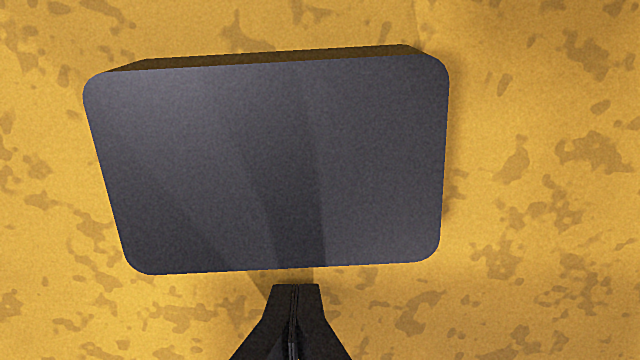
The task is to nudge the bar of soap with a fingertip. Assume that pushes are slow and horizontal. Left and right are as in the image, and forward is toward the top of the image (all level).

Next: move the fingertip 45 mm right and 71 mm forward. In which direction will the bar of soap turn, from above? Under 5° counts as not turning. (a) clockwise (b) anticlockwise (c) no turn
b

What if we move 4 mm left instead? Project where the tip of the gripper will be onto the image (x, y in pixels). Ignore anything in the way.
[285, 305]
